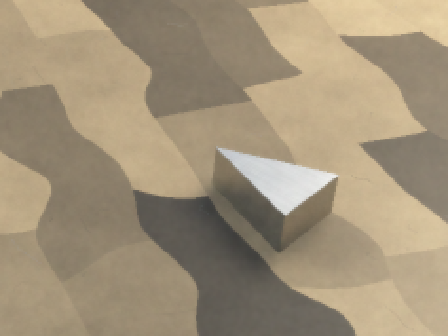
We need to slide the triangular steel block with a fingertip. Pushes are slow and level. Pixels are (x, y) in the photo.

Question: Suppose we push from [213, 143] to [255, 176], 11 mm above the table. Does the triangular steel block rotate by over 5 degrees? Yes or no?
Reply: Yes
